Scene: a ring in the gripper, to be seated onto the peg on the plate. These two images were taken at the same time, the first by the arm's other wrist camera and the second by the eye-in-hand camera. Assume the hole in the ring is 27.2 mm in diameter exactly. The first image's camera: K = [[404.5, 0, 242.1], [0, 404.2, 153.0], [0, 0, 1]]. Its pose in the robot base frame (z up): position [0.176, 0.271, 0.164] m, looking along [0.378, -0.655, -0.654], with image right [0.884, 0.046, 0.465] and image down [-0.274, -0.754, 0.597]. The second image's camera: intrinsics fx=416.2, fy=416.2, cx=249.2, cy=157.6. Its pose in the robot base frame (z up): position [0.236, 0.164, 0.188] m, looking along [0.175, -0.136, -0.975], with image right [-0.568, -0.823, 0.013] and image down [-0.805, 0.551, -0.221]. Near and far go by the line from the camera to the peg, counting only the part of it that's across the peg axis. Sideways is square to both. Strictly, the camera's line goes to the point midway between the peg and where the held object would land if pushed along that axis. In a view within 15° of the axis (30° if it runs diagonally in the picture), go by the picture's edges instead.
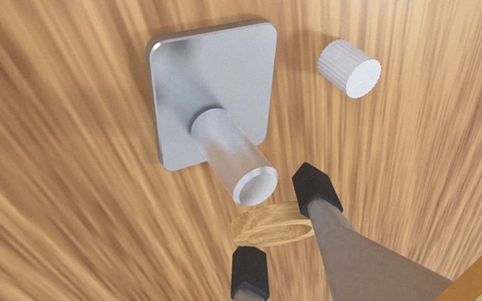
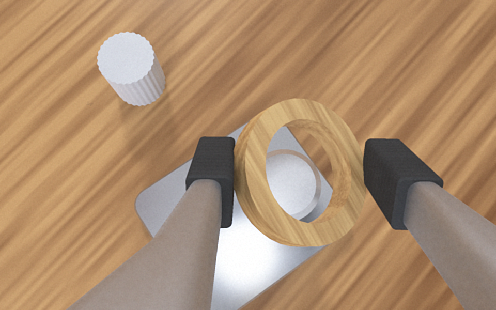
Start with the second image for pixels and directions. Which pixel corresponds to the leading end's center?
[294, 174]

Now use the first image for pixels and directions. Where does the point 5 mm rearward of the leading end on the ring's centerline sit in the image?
[278, 228]

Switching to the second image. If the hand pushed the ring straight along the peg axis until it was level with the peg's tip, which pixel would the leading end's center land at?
[288, 184]

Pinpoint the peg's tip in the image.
[285, 183]

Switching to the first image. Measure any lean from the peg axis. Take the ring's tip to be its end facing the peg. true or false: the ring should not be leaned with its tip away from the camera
false

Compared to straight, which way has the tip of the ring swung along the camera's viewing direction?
Toward the camera

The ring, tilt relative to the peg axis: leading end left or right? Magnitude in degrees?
25° right

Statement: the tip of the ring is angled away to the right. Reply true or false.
true

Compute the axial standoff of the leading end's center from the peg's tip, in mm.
16.4

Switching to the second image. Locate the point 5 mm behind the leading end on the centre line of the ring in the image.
[305, 171]

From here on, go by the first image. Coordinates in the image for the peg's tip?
[258, 189]

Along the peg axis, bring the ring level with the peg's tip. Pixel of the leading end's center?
[256, 191]

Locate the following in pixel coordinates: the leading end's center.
[276, 217]

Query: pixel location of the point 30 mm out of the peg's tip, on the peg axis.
[295, 239]

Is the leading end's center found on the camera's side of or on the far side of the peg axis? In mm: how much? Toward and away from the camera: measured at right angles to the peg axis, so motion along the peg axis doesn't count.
0.3 mm to the far side
